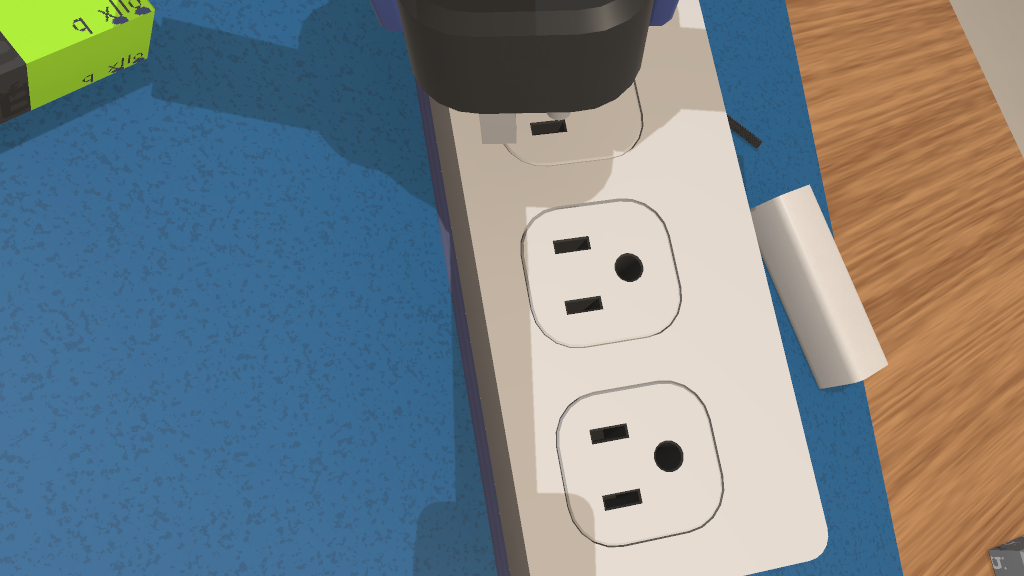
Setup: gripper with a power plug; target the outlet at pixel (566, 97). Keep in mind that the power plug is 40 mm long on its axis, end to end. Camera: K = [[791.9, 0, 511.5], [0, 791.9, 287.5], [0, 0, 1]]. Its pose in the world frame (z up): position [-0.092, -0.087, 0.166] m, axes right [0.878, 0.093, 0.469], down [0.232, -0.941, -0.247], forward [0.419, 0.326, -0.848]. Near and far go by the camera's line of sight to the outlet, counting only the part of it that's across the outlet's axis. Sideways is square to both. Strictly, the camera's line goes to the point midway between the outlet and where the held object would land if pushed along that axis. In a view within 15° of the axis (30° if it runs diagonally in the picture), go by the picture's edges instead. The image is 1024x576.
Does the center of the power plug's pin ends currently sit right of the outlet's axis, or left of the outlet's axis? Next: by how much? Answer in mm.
6.0 mm left
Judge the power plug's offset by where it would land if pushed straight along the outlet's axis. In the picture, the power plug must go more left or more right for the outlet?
More right
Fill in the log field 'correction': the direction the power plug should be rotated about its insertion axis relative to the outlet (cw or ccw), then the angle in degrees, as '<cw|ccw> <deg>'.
ccw 10
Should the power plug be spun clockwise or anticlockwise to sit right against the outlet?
anticlockwise
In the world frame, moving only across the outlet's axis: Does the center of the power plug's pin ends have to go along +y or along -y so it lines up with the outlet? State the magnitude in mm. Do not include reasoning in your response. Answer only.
13.5 mm +y
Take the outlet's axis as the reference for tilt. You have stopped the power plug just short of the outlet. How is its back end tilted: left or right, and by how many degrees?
Left, 13°
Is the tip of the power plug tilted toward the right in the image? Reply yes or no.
yes
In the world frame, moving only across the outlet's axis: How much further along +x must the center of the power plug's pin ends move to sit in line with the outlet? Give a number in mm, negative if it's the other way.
9.2
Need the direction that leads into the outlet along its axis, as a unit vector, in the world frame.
[0.32, 0.10, -0.94]
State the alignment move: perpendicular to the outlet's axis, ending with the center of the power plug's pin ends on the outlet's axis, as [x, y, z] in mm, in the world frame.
[9.2, 13.5, 4.6]
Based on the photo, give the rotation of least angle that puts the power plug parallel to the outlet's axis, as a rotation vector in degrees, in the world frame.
[8, 11, 4]
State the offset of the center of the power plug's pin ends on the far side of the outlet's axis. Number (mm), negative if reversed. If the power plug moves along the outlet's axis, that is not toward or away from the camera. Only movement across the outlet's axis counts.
-15.9
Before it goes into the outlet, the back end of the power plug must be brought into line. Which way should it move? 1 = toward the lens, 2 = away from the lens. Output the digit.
1
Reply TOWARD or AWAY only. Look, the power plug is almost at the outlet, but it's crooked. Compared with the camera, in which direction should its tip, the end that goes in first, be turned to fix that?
AWAY
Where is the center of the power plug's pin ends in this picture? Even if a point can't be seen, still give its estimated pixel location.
[527, 111]
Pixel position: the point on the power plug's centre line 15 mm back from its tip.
[526, 59]
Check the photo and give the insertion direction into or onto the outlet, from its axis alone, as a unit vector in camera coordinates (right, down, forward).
[-0.15, 0.21, 0.97]
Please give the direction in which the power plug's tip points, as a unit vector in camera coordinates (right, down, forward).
[0.03, 0.38, 0.93]
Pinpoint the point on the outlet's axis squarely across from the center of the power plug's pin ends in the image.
[586, 55]
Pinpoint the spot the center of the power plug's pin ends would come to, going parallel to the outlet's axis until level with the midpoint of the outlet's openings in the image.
[512, 148]
